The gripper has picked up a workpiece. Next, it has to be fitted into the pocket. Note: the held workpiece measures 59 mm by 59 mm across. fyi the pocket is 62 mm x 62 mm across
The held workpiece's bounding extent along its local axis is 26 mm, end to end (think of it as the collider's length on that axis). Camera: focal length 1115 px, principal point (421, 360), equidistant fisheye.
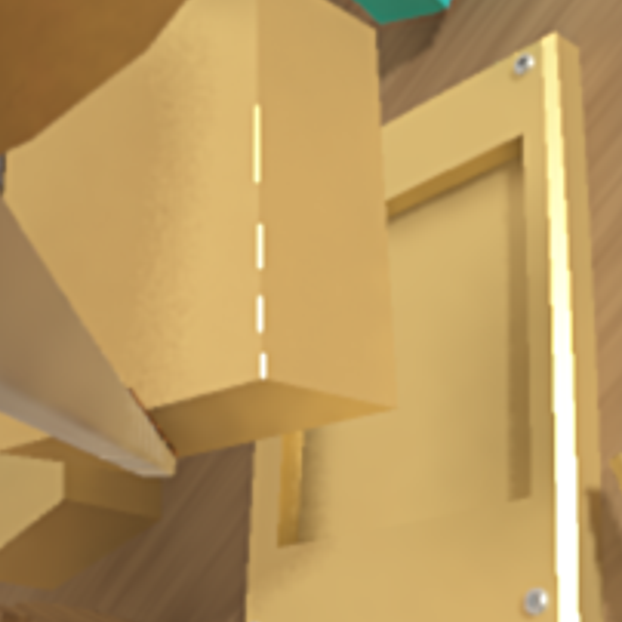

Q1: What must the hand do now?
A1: Tilt the workpiece's rear end 12 degrees further from the camera, pivoting on its leading end. Shift the workpiece 6 mm toward the bottom of the picture and 2 mm nearer to the camera. Then guide it straight in.
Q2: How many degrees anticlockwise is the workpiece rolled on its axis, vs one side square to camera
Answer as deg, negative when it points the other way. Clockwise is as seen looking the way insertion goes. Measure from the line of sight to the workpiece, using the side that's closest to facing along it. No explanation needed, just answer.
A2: 28
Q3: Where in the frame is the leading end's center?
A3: (239, 259)
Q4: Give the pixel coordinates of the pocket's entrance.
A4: (393, 351)
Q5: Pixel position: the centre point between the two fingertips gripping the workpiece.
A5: (178, 265)
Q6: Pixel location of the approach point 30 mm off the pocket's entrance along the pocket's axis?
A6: (253, 302)
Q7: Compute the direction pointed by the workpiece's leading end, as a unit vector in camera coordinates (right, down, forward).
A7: [0.59, 0.17, 0.79]
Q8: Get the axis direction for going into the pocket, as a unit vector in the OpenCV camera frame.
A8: [0.72, 0.25, 0.65]
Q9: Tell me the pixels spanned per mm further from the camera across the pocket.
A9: 3.6
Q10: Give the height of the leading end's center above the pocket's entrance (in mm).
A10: 34
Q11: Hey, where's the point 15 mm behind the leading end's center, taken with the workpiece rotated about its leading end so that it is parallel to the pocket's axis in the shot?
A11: (159, 230)
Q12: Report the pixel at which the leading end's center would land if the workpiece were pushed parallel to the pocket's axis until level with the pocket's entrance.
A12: (396, 318)
